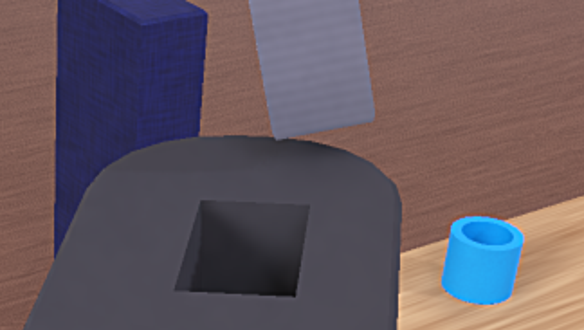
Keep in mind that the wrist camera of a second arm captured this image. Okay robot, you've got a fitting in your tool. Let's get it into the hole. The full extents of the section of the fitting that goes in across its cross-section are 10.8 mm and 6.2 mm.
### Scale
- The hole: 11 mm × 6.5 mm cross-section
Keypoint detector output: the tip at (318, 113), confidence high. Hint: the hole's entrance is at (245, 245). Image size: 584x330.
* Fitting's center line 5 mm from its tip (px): (305, 33)
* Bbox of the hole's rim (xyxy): [173, 199, 310, 297]
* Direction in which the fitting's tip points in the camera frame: [0.19, 0.89, 0.41]
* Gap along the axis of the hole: 1.6 mm
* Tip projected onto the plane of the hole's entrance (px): (317, 136)
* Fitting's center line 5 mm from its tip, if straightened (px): (321, 36)

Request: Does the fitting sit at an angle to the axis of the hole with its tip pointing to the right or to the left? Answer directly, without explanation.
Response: Right

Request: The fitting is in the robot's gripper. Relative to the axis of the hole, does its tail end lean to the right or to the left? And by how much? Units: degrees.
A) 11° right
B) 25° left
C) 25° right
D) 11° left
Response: D

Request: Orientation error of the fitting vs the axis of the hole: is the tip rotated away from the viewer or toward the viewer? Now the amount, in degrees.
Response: 10° toward

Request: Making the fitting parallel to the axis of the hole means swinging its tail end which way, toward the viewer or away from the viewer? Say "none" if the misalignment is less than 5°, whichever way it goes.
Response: Toward

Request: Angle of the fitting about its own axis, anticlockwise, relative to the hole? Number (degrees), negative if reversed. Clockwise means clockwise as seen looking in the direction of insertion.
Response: 8

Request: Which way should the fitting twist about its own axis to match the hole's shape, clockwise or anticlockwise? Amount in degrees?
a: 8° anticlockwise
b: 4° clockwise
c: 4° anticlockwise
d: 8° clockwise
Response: d

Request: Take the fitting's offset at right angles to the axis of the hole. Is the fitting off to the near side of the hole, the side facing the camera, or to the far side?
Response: far
